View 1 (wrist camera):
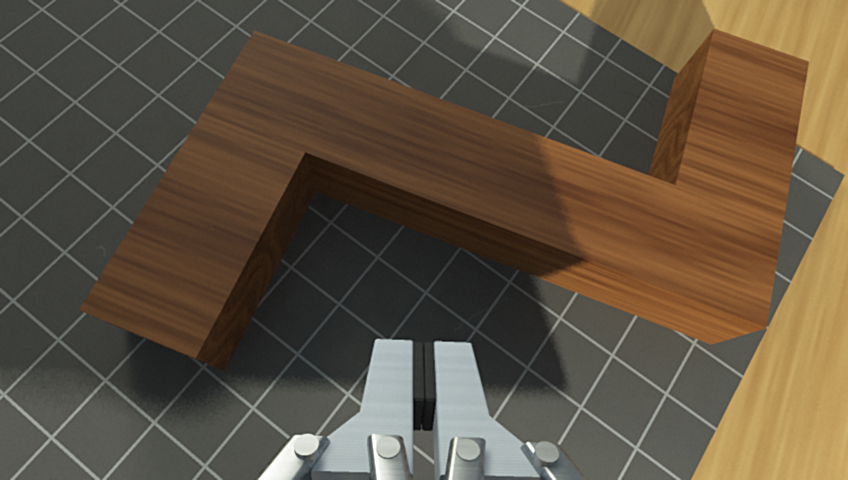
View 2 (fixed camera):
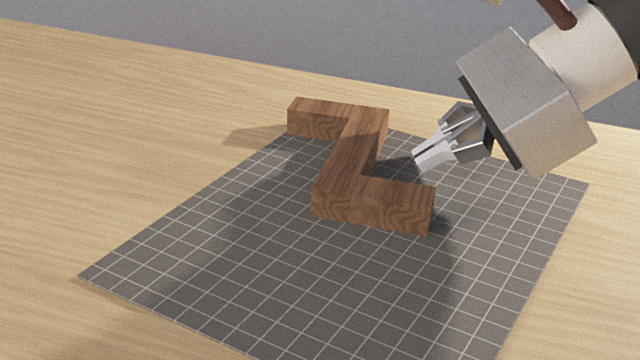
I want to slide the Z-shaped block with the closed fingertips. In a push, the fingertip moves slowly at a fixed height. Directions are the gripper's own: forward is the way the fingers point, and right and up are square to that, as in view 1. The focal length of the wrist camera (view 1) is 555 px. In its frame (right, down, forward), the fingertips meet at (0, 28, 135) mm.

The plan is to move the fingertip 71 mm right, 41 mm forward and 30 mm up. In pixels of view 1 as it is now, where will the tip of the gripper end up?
(680, 182)

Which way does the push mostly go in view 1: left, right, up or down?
right

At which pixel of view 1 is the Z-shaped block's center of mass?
(485, 188)

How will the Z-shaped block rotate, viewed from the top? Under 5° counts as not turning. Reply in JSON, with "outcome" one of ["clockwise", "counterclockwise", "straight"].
{"outcome": "counterclockwise"}

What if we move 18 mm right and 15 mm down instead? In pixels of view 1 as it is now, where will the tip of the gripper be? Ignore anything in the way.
(487, 402)

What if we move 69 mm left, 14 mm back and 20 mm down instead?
(126, 449)

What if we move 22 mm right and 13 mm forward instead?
(504, 325)

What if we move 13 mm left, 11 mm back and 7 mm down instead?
(364, 411)

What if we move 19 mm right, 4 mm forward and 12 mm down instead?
(490, 380)
